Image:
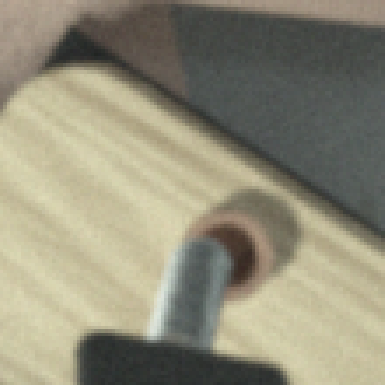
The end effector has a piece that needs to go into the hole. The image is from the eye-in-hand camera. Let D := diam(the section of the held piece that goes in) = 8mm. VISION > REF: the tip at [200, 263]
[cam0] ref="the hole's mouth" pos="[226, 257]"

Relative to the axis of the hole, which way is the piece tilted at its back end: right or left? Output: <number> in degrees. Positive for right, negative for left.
-7
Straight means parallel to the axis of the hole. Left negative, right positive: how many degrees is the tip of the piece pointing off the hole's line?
7°
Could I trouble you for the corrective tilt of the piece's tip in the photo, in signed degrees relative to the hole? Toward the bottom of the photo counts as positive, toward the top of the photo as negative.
+21°
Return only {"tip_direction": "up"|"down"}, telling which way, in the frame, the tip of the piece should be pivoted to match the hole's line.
{"tip_direction": "down"}
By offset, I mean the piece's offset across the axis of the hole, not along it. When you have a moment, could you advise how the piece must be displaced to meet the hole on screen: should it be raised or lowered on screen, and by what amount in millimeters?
Lowered, 1 mm
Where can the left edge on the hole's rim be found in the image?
[193, 257]
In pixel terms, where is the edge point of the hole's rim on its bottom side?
[226, 290]
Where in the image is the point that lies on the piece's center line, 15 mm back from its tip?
[186, 321]
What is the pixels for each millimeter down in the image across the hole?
7.3
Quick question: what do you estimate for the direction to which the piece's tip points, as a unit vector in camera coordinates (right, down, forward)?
[0.21, -0.50, 0.84]
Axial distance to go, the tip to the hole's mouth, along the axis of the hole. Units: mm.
Hard to tell when looking along the axis: probably 1 to 26 mm. A side view would help.
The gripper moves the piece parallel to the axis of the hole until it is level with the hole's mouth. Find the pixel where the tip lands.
[199, 248]
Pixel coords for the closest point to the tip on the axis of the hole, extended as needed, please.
[229, 272]
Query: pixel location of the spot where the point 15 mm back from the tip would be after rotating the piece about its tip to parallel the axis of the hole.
[201, 279]
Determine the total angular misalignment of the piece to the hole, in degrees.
22°
